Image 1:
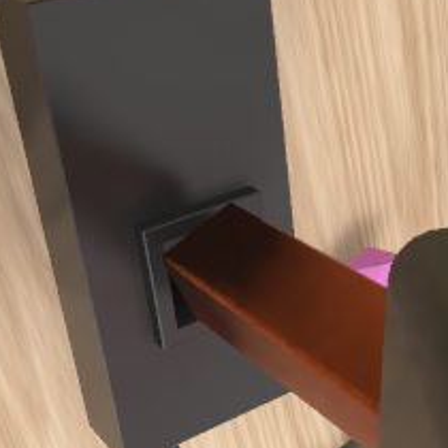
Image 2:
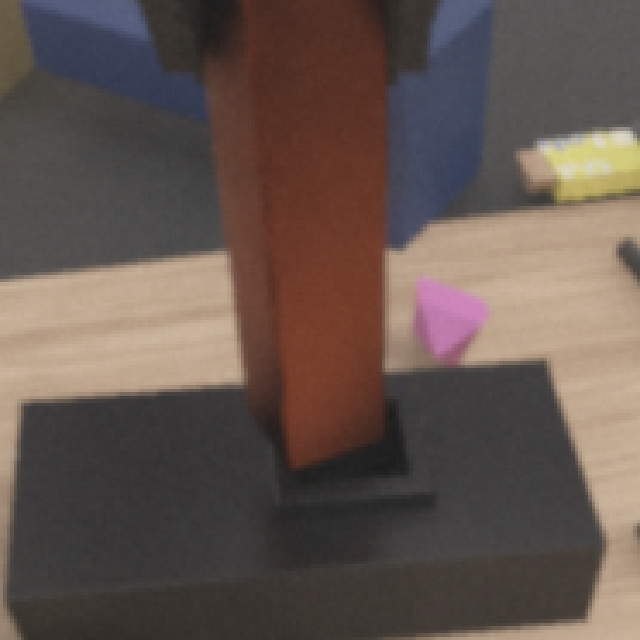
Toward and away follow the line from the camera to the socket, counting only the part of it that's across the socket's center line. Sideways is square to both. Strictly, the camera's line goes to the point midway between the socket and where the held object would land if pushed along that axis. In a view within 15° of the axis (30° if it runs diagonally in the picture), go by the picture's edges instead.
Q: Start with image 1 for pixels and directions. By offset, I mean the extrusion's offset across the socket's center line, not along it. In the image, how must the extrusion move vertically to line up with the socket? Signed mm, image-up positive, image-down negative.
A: -2 mm
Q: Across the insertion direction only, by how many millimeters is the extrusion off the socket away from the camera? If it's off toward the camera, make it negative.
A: -6 mm
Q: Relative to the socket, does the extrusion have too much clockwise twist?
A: No.
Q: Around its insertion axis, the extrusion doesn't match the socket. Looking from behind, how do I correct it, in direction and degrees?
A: Clockwise by 20°
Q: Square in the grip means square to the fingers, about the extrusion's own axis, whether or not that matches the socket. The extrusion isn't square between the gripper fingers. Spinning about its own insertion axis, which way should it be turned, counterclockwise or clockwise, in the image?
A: clockwise
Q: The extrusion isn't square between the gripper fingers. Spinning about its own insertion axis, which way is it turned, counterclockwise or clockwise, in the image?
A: counterclockwise
